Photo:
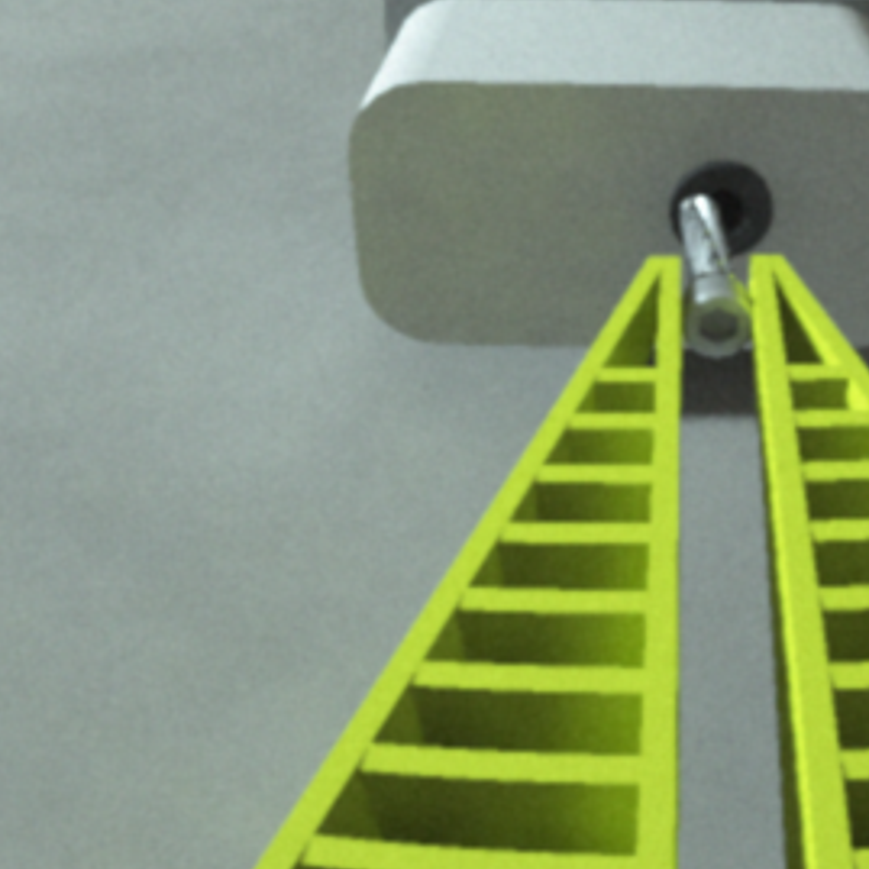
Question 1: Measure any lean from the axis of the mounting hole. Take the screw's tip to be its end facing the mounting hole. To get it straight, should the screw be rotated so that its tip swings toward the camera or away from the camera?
Toward the camera

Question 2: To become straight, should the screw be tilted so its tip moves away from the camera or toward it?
It should be tilted so its tip moves toward the camera.

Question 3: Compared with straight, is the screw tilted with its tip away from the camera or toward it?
It's tilted with its tip away from the camera.

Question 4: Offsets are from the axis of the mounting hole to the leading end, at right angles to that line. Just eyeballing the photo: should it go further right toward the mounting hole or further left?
It should go further right.

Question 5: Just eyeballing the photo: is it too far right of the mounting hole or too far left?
It's too far left.

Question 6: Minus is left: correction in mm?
3 mm

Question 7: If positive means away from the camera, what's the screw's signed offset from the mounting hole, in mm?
-2 mm

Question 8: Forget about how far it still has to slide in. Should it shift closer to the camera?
No

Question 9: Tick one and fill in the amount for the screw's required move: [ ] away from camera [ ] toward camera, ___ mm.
Away from camera, 2 mm
